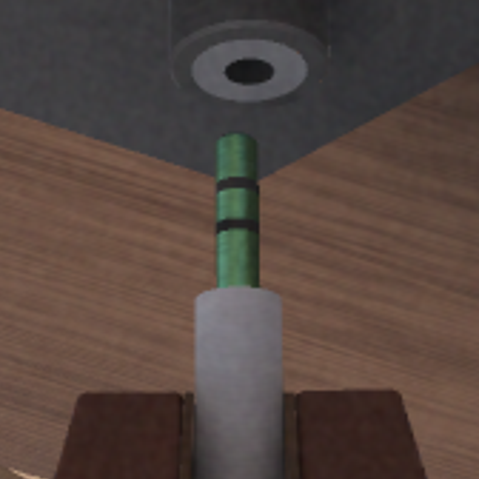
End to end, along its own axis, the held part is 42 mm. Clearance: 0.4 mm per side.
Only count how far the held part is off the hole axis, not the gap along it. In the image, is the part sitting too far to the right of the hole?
No
